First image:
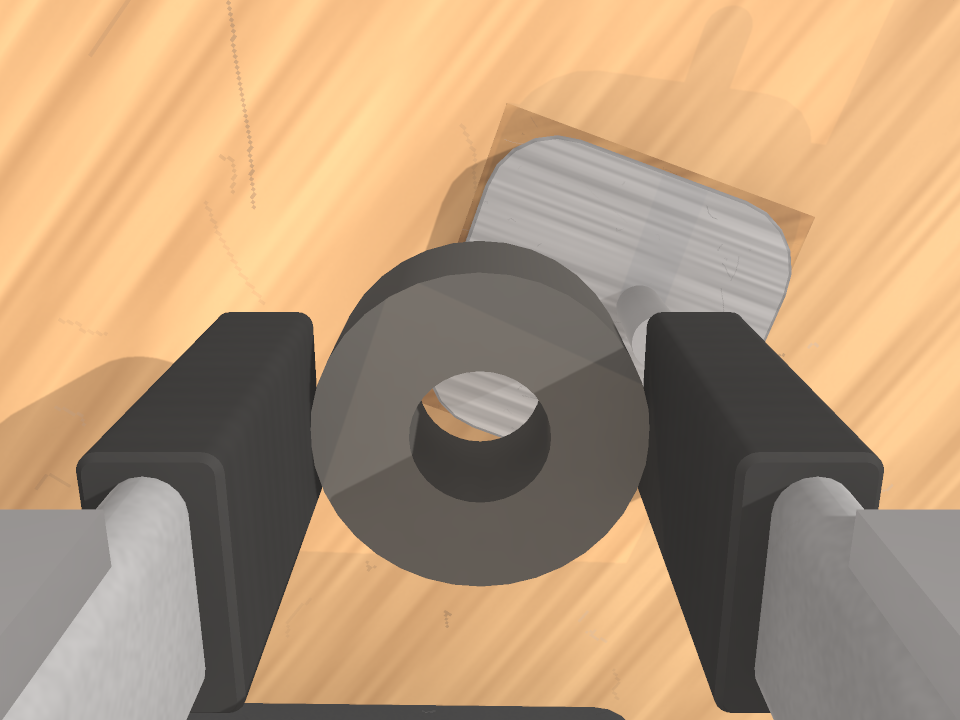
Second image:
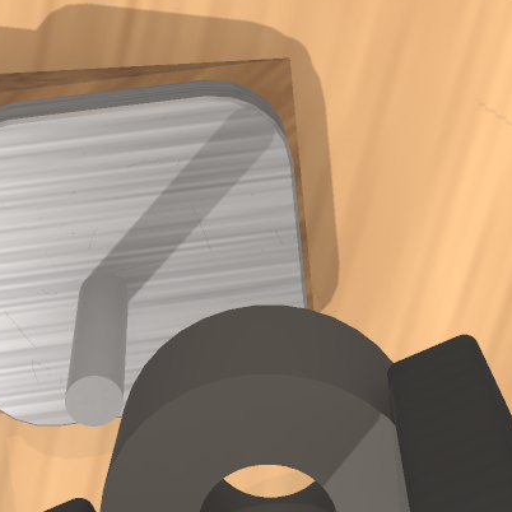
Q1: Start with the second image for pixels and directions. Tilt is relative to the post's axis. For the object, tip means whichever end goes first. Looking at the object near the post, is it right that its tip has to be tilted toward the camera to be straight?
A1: Yes
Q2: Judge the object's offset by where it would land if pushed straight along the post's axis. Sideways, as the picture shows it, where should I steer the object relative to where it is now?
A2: Further left
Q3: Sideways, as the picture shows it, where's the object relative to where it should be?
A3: Too far right
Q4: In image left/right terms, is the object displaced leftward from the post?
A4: No
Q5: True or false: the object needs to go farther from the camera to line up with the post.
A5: True
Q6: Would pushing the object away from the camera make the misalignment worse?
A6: No
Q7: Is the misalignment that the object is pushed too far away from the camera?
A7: No
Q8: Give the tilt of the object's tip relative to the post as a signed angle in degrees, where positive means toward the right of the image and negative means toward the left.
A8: +5.9°
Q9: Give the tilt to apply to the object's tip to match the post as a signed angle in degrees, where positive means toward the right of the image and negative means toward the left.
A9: -5.9°
